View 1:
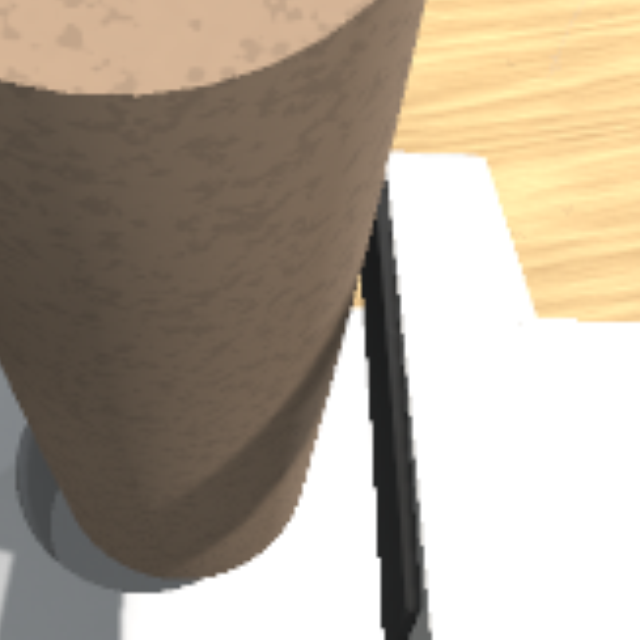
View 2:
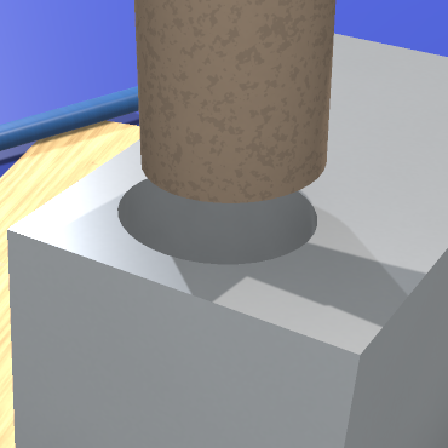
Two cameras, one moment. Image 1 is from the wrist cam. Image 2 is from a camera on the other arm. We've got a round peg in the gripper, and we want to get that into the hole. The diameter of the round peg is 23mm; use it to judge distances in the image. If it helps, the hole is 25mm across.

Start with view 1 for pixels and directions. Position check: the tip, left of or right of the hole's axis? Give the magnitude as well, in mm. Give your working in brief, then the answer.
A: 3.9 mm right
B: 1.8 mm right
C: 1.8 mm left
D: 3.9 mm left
Tip at (183, 464), hole at (142, 471)
Gap along the axis ≈ 5.8 mm
Pushed straight in, it lands at (182, 473)
Its miss has a component of 39.8 px right
Scale that way ≈ 10.27 px/mm
Offset = 39.8 / 10.27 = 3.9 mm
=> A
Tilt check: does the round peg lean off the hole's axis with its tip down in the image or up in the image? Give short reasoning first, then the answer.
Tip at (183, 464)
50 mm back along its center line: (167, 296)
If it were straight, that would be at (193, 343)
The difference has a component of 47.8 px up in the image
At about 14.93 px/mm, that's 47.8 / 14.93 = 3.2 mm
Its top leans asin(3.2 / 50) = 4° that way, so its tip points down in the image
=> Down
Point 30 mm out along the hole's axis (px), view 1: (137, 416)
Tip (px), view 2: (232, 159)
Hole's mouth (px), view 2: (216, 212)
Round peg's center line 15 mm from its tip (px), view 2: (233, 45)
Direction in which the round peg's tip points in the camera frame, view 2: [0.09, 0.83, 0.55]
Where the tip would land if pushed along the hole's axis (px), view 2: (229, 199)
